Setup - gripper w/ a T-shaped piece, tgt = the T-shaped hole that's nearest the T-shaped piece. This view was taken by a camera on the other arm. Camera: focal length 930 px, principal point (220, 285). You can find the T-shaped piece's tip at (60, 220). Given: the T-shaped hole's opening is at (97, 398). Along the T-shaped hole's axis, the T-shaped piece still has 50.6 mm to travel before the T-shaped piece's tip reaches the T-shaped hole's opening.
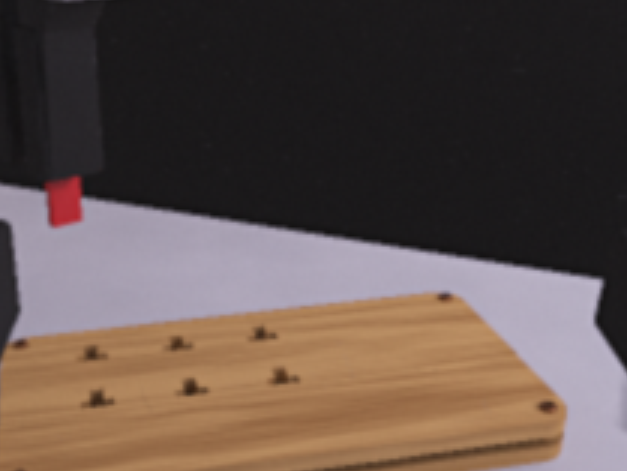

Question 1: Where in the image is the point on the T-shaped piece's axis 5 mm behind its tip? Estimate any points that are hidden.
(59, 200)

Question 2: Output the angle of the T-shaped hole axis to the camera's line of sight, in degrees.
58

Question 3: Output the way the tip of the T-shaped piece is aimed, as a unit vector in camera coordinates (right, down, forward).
[0.01, 0.90, 0.43]

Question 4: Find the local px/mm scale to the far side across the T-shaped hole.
2.0

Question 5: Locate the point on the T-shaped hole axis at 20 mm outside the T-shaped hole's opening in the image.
(90, 331)

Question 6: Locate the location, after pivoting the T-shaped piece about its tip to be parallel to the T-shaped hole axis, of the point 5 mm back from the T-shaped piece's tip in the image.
(58, 200)

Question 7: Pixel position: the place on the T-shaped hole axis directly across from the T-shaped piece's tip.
(79, 218)

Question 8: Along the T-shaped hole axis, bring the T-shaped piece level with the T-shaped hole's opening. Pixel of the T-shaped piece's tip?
(80, 399)

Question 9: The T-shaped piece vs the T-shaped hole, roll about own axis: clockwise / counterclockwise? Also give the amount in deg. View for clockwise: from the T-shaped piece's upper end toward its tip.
Can't tell exactly from this view: probably between 13 degrees counterclockwise and 57 degrees counterclockwise. A closer look or another angle would help.
